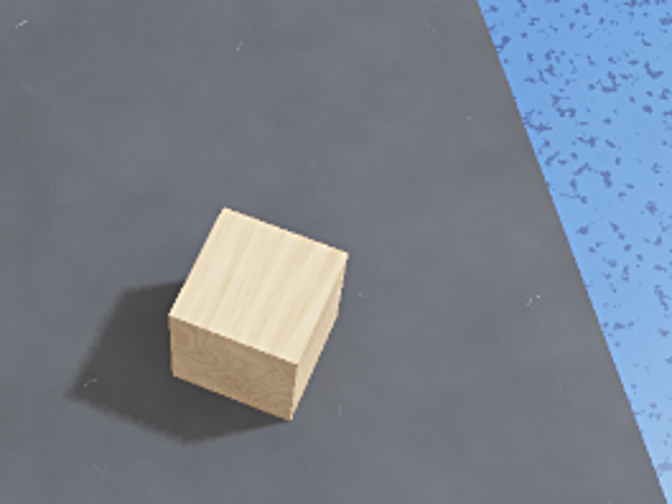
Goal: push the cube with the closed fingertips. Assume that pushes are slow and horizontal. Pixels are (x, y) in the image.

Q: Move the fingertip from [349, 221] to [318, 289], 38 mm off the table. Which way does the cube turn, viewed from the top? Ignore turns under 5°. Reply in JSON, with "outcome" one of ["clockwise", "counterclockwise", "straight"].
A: {"outcome": "clockwise"}
